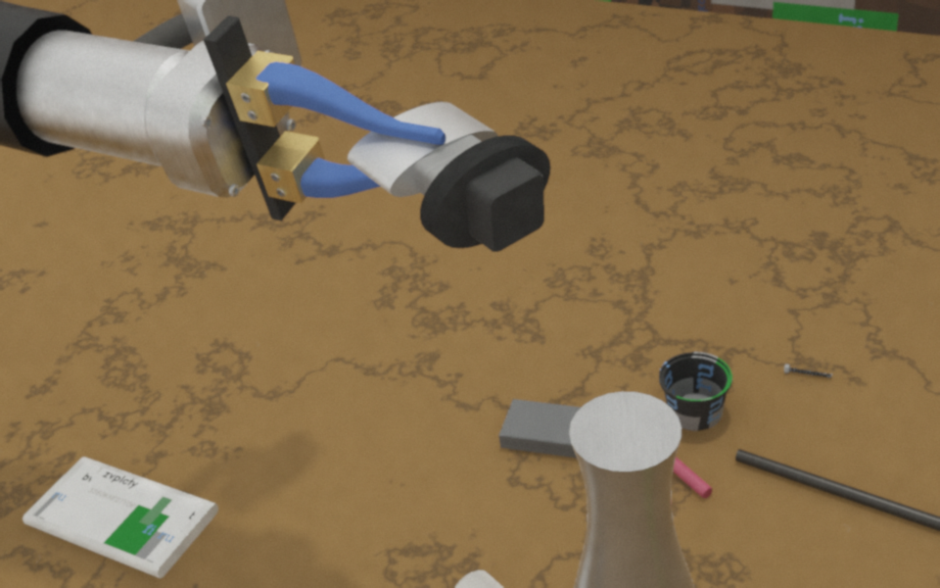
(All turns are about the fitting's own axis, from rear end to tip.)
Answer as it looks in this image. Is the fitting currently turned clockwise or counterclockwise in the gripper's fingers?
clockwise
